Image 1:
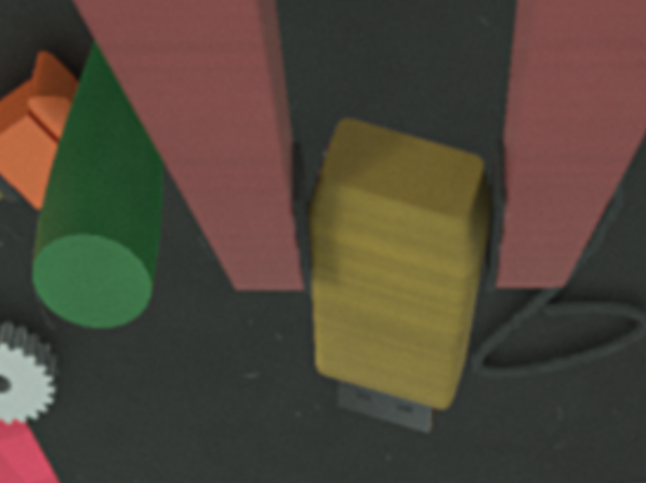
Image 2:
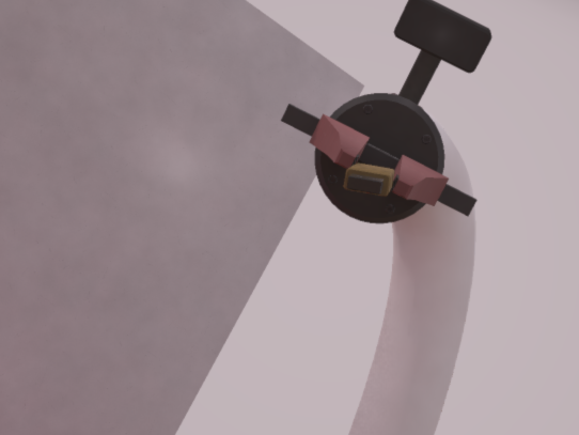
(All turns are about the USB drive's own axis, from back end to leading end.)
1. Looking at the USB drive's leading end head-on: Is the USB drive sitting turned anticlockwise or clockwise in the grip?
anticlockwise
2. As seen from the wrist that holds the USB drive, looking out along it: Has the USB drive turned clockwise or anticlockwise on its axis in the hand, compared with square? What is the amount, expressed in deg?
17 deg clockwise
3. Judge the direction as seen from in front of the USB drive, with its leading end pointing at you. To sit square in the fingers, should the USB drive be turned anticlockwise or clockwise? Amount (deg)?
17 deg clockwise
